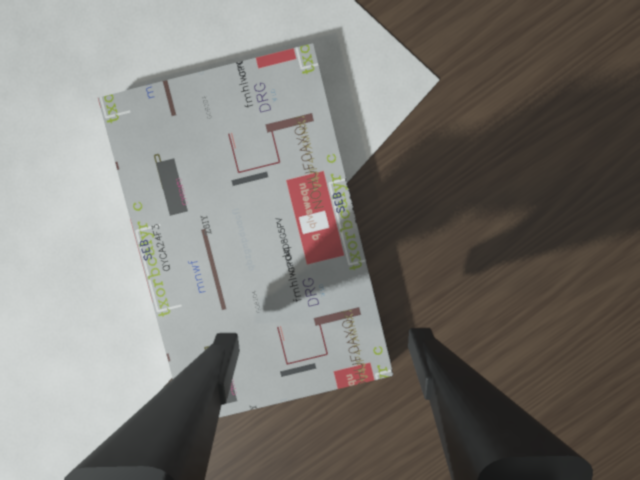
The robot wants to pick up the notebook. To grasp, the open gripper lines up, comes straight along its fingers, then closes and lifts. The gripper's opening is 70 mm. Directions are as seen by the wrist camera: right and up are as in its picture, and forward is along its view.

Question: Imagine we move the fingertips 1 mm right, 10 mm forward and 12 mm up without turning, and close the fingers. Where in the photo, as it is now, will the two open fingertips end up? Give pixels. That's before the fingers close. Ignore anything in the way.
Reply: [245, 308] and [405, 304]

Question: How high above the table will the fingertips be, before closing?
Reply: 19 mm

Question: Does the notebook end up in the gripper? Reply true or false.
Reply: false

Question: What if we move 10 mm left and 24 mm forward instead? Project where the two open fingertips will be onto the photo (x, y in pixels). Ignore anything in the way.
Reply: [227, 330] and [376, 326]
